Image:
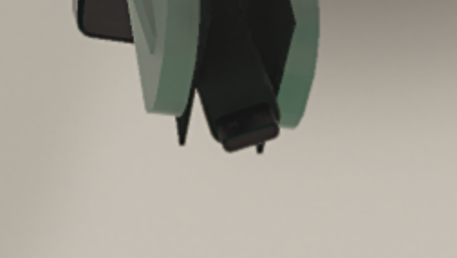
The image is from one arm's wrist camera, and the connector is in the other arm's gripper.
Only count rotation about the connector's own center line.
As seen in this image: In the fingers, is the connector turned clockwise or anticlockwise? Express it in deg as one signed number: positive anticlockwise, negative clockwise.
26
